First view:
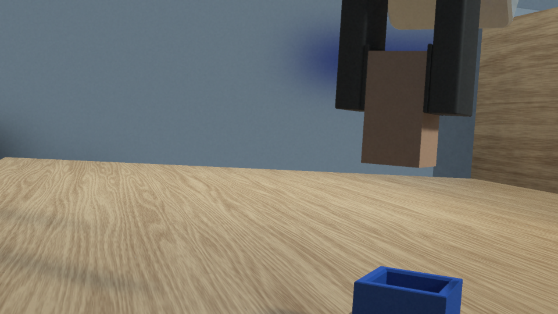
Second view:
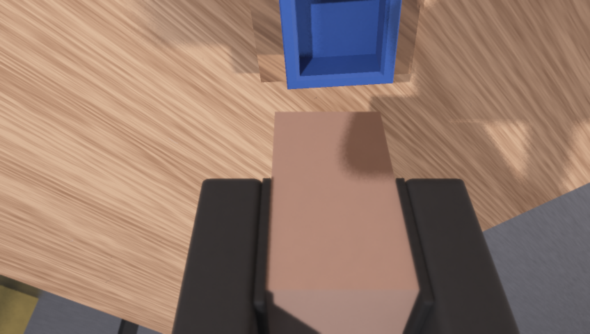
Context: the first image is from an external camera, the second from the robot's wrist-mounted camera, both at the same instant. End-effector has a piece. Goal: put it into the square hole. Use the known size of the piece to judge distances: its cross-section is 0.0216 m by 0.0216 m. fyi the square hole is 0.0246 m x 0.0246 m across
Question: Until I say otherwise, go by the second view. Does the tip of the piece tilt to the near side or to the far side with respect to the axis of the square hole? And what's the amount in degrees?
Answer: 0°
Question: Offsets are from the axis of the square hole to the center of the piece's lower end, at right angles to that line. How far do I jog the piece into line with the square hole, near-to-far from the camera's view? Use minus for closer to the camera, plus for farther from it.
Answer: -2.5 mm
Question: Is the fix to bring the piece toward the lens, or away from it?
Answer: Toward the lens, 2.5 mm.
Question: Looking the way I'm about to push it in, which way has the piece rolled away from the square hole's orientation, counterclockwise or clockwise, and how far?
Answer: Clockwise, 4°.
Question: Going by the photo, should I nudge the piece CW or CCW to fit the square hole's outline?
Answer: Nudge it 4° CCW.
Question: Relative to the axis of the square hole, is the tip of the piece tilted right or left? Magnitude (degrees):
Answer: 0°
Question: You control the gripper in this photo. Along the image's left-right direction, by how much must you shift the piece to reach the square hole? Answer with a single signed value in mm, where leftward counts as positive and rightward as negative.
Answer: -7.0 mm
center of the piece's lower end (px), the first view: (399, 164)
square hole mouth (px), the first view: (410, 279)
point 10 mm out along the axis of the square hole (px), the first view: (412, 253)
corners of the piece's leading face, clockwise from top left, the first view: (360, 162), (381, 161), (435, 166), (418, 167)
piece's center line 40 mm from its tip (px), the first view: (406, 55)
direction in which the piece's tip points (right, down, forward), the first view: [-0.06, 1.00, 0.05]
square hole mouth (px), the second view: (340, 39)
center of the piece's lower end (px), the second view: (324, 150)
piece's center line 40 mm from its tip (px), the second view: (337, 322)
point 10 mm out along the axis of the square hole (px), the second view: (343, 57)
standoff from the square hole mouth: 42.6 mm
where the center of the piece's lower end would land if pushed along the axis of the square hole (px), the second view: (317, 50)
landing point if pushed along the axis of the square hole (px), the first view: (390, 278)
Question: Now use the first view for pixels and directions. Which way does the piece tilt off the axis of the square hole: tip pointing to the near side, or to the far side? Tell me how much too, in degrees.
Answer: 0°
